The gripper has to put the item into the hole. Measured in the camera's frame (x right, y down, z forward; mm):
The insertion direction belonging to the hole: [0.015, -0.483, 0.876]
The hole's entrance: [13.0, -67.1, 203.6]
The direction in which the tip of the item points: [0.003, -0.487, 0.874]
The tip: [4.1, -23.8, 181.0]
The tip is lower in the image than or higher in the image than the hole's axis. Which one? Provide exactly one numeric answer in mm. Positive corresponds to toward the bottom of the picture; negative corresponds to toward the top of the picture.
27.0
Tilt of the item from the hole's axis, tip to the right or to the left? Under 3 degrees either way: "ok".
ok
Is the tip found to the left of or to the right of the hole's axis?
Left
